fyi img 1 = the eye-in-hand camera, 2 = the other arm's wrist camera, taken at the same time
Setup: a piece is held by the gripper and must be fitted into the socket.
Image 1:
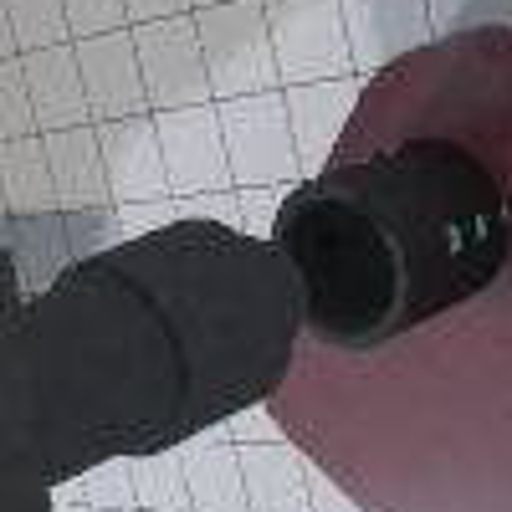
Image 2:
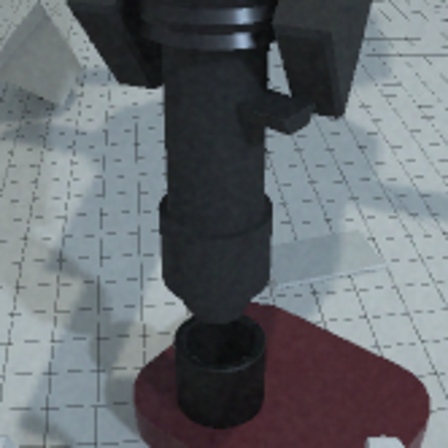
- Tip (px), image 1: (267, 288)
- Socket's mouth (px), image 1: (335, 266)
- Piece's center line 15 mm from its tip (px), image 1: (154, 340)
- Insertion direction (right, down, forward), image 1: [0.77, -0.36, 0.53]
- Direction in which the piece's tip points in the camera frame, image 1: [0.77, -0.36, 0.53]
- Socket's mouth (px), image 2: (219, 338)
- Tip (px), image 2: (216, 305)
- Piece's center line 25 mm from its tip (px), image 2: (215, 180)
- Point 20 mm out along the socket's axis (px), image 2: (219, 248)
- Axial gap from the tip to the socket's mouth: 8.5 mm
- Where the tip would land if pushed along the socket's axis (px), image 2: (217, 342)
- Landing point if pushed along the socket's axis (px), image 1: (326, 261)
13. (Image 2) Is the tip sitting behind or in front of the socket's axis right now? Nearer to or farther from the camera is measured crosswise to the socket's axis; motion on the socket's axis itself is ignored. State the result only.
In front
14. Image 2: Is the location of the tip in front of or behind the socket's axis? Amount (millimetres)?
1.0 mm in front
